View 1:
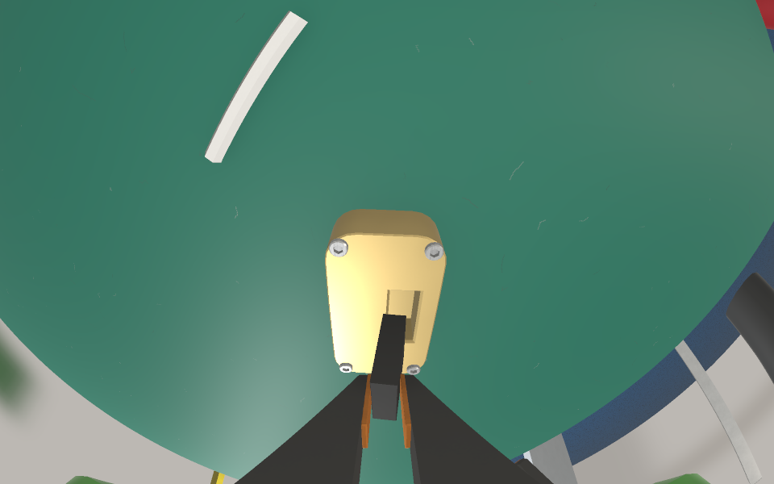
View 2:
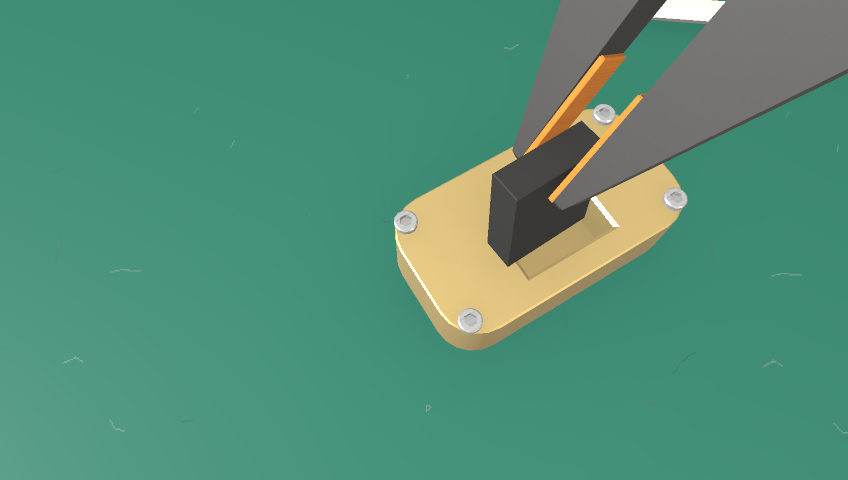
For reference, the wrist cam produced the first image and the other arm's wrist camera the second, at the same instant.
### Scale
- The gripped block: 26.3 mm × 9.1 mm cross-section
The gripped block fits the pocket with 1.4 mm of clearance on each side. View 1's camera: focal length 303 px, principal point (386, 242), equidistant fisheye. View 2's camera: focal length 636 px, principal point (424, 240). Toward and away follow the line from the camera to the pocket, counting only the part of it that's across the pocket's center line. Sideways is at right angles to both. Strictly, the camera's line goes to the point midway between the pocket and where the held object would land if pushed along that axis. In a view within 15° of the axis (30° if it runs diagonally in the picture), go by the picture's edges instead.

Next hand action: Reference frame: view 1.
Tilt the gripped block's rear end 7° right, pivoting on its leading end. Turn it 3° clockwise, as seen from its rear end. Move the gripped block 3.8 mm right and 6.5 mm closer to the camera. Then guide it straight in.

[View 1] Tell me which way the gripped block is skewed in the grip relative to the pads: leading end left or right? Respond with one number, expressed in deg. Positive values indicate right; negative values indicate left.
+7

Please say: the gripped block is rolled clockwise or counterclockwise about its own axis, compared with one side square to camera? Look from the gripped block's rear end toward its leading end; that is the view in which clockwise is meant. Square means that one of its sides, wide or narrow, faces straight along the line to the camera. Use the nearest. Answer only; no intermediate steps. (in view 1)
Counterclockwise
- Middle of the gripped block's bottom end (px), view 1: (394, 336)
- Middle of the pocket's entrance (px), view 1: (402, 318)
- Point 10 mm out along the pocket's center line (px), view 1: (403, 336)
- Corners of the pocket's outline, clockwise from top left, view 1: (389, 291), (420, 292), (413, 341), (386, 341)
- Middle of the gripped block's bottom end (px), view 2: (536, 230)
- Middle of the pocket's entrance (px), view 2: (560, 233)
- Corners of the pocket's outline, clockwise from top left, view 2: (504, 241), (588, 193), (614, 225), (529, 275)
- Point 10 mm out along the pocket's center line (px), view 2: (567, 218)
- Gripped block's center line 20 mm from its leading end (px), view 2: (544, 190)
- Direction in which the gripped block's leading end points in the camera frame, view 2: [0.05, 0.49, 0.87]
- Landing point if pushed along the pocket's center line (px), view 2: (533, 236)
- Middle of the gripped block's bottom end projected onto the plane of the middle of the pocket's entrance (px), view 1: (393, 329)
